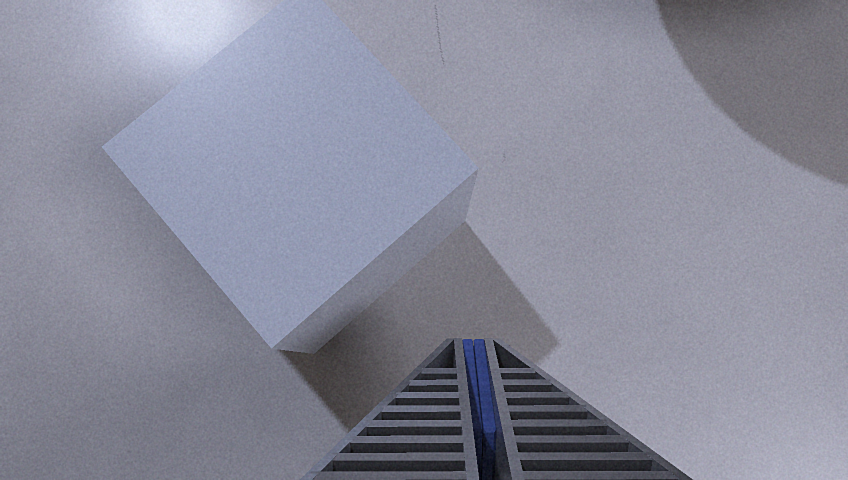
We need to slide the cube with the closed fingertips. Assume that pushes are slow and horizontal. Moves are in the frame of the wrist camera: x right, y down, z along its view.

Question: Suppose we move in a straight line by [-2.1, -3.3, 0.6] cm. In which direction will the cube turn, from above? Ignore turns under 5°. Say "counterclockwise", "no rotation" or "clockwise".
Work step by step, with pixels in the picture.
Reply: The push goes from [472, 366] to [382, 217].
In the picture, it goes mostly up.
The center of mass is at [310, 189]. Projected to the push's height, it's at [296, 168].
The push's line passes right of the center of mass.
Pushing up, right of the center of mass, turns it counterclockwise.
Answer: counterclockwise
